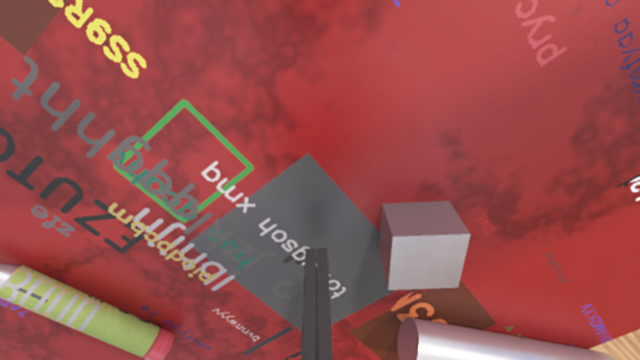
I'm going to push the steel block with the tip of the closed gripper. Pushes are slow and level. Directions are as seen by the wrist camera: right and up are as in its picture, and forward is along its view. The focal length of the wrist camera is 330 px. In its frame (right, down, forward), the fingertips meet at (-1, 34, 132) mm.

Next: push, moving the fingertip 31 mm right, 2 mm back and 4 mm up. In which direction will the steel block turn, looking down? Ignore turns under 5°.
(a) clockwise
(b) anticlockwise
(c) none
c
